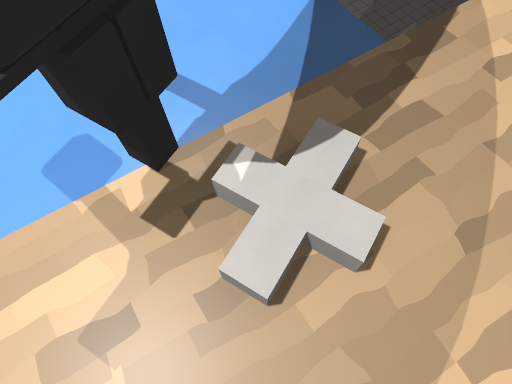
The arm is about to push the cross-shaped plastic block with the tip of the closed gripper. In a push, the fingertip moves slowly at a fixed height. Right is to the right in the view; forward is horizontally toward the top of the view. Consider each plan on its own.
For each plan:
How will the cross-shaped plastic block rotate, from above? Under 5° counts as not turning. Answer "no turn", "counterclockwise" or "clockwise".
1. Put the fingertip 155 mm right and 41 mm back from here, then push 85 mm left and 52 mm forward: counterclockwise
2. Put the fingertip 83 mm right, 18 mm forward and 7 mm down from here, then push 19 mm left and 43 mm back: counterclockwise
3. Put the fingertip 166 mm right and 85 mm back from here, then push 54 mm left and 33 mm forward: no turn
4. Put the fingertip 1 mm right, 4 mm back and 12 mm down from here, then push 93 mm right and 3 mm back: clockwise
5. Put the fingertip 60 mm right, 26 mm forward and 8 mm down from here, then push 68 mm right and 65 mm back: clockwise
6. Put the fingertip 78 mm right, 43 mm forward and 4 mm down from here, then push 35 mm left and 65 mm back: counterclockwise
